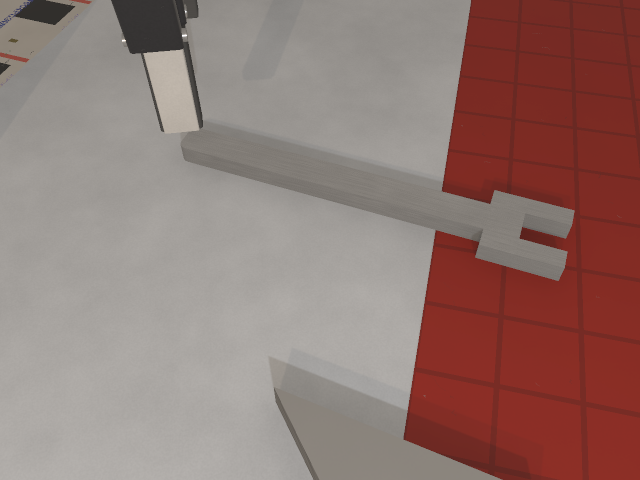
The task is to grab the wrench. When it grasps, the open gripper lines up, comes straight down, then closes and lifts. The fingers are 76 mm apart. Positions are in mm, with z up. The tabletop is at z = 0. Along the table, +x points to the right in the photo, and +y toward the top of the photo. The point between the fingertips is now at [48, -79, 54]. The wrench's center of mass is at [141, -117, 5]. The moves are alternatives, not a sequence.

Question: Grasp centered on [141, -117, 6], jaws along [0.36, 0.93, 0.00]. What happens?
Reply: It's held firmly, and lifts cleanly.

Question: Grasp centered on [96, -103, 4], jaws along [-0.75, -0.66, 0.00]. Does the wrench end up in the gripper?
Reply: Yes.

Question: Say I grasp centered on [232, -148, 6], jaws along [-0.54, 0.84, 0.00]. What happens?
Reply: A finger catches its edge, and pushes it aside.
